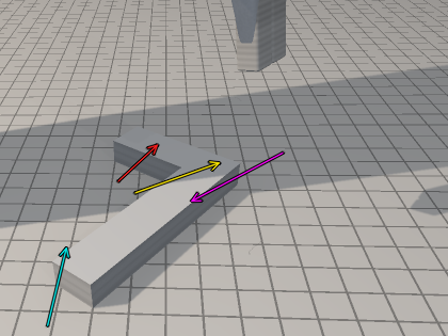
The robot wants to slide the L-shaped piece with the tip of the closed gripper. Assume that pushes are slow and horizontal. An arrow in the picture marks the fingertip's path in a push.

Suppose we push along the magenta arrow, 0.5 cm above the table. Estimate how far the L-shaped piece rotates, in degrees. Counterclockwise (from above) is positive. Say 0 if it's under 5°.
-12
